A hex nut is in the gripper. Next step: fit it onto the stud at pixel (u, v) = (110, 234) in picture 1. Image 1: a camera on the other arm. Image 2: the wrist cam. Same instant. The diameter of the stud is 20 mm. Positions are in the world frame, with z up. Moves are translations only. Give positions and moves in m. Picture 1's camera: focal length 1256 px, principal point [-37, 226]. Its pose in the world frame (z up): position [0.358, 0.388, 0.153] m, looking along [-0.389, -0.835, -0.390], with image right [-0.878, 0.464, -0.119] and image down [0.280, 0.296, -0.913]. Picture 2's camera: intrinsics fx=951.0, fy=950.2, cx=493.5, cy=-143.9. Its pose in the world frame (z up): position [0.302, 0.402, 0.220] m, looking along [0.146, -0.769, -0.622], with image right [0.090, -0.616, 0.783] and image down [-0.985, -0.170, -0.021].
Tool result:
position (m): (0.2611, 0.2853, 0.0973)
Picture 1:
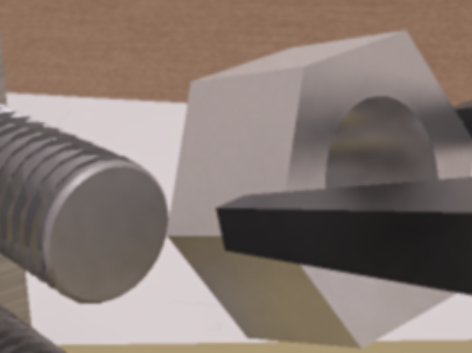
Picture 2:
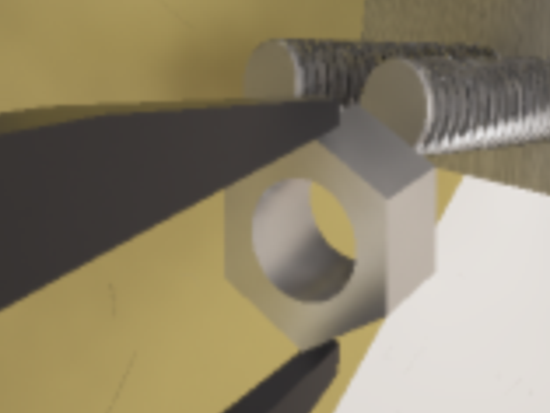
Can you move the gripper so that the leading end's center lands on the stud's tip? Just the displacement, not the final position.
(0.0160, -0.0117, -0.0048)
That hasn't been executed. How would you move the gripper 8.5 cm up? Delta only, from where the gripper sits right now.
(0.0000, 0.0000, 0.0850)
